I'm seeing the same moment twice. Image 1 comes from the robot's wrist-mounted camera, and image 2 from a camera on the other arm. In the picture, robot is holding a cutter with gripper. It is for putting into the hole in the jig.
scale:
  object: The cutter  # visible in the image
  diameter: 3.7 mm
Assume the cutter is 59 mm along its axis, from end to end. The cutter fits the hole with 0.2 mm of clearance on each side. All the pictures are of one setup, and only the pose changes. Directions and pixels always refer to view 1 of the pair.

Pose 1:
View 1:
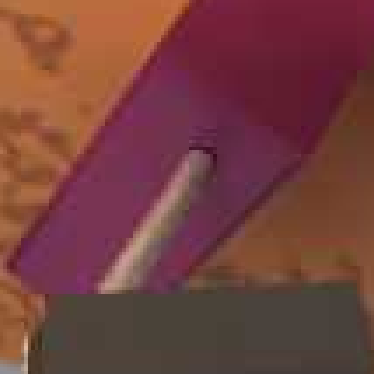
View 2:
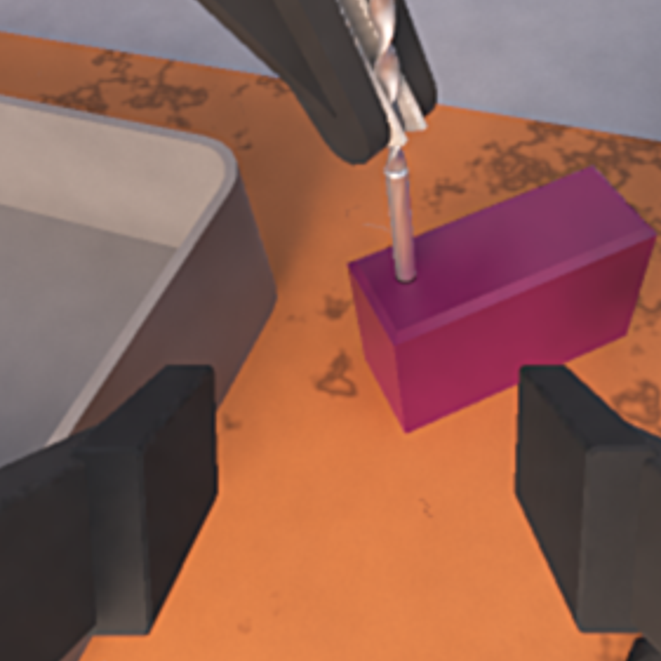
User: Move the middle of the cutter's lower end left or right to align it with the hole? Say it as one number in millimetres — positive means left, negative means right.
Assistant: 0.0

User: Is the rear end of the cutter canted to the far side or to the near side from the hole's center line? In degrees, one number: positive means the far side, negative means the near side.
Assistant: 0

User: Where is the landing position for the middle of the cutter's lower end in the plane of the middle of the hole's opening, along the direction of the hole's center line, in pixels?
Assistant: [203, 159]

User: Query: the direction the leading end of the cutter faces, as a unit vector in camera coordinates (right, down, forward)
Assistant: [0.52, -0.73, 0.44]

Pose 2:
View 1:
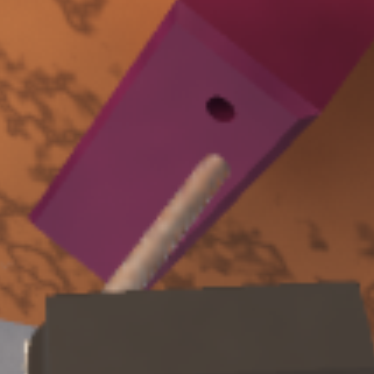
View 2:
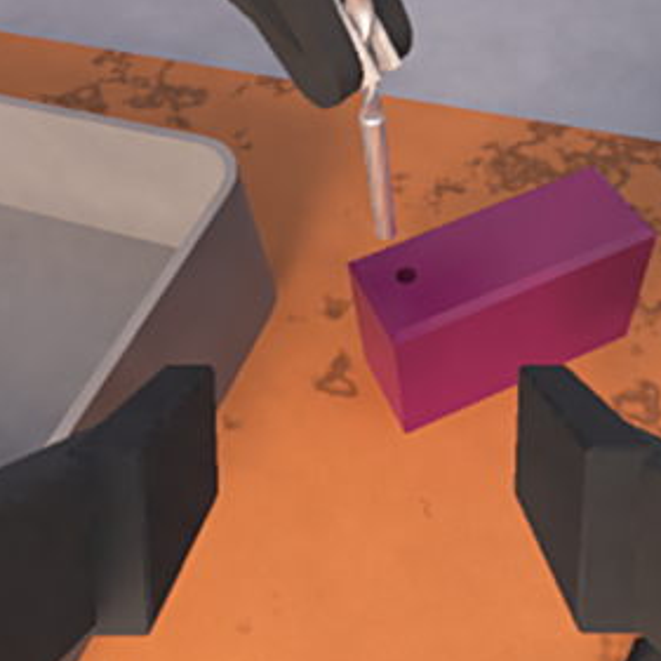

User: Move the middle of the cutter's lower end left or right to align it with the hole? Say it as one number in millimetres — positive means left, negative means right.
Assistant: 3.8

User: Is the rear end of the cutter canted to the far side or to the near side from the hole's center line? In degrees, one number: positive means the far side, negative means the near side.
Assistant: 0

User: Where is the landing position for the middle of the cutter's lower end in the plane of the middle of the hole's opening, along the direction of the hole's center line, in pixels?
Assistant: [250, 121]

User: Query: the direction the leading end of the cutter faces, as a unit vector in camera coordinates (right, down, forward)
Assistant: [0.57, -0.71, 0.42]

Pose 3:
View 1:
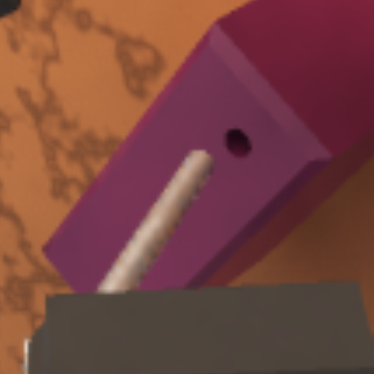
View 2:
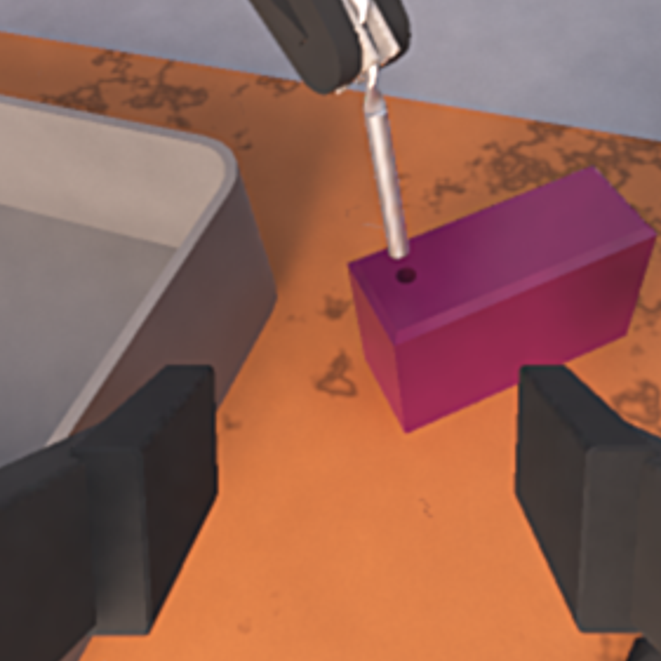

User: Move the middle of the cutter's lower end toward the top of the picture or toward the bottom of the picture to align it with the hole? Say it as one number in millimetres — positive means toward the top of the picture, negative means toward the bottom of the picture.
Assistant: -0.7

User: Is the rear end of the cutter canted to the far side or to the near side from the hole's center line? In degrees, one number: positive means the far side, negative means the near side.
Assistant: 0

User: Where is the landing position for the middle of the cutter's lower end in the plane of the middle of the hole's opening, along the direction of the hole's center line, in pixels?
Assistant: [239, 135]

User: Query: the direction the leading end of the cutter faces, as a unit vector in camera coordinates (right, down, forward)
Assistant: [0.52, -0.73, 0.44]
